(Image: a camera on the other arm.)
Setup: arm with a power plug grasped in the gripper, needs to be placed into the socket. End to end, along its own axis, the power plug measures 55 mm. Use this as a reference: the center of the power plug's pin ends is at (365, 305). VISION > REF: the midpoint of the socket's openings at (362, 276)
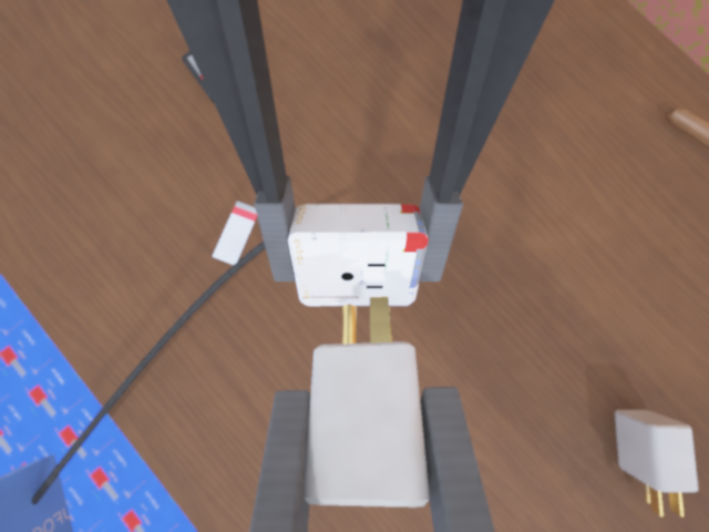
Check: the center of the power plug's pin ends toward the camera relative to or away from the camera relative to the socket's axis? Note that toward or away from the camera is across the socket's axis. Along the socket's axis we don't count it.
toward
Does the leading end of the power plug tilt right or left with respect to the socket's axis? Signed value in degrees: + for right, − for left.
1
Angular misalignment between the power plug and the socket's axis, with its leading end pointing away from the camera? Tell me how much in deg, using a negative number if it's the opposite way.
-13
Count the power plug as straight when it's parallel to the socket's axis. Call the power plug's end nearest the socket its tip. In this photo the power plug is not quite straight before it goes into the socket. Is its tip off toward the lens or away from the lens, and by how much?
Toward the lens, 13°
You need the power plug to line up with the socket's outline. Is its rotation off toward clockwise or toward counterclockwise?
It's off toward counterclockwise.
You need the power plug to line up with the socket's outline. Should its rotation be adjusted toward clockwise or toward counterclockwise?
It should be adjusted toward clockwise.
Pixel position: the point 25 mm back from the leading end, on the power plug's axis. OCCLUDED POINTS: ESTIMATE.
(367, 378)
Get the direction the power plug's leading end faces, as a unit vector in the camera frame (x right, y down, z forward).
[0.00, -0.85, 0.52]
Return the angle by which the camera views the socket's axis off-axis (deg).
48
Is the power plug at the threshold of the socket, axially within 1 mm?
no
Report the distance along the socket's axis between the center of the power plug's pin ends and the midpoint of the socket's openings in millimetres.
15.3 mm
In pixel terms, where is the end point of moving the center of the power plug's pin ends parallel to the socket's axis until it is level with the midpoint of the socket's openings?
(364, 273)
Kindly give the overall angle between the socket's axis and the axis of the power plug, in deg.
13
